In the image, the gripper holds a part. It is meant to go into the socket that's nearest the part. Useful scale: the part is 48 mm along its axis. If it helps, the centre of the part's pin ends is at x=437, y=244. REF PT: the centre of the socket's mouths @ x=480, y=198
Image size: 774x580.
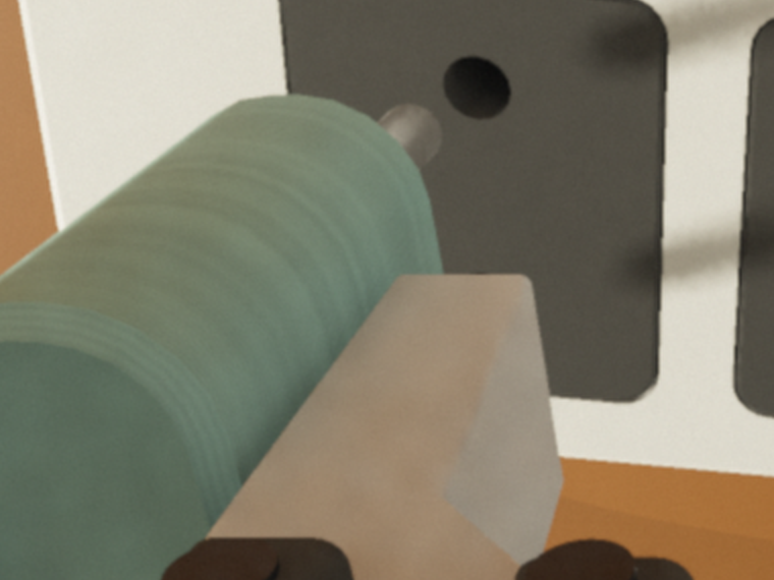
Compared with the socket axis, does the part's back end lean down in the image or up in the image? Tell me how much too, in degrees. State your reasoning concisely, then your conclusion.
Tip at x=437, y=244
30 mm back along its center line: x=270, y=449
If it were straight, that would be at x=302, y=453
The difference has a component of 4.1 px up in the image
At about 14.05 px/mm, that's 4.1 / 14.05 = 0.3 mm
Its back end leans asin(0.3 / 30) = 1° that way, so its tip points down in the image
Final answer: 1 degree up
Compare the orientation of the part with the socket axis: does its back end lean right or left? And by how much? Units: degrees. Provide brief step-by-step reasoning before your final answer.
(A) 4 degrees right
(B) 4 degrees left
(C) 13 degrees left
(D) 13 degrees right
Tip at x=437, y=244
30 mm back along its center line: x=270, y=449
If it were straight, that would be at x=302, y=453
The difference has a component of 30.8 px left
At about 16.31 px/mm, that's 30.8 / 16.31 = 1.9 mm
Its back end leans asin(1.9 / 30) = 4° that way, so its tip points right
Final answer: B
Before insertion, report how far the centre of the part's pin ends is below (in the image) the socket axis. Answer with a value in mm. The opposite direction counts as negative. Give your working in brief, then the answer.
Tip at x=437, y=244, socket at x=480, y=198
Gap along the axis ≈ 7.2 mm
Pushed straight in, it lands at x=462, y=206
Its miss has a component of 7.8 px down in the image
Scale that way ≈ 11.4 px/mm
Offset = 7.8 / 11.4 = 0.7 mm
Final answer: 0.7
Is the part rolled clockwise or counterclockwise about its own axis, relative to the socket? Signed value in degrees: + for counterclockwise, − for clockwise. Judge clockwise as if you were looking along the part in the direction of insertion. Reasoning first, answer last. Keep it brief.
Across its tip, its midline runs from x=411, y=243 to x=463, y=244
Matched to the socket, that would run from x=410, y=240 to x=464, y=247
So it's rolled about 7° counterclockwise
Final answer: 7
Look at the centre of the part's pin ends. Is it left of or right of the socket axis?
Left
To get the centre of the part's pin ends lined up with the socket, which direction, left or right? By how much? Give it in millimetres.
1.6 mm right
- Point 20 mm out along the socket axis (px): x=408, y=312
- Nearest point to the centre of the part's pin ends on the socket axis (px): x=456, y=236
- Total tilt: 4 degrees
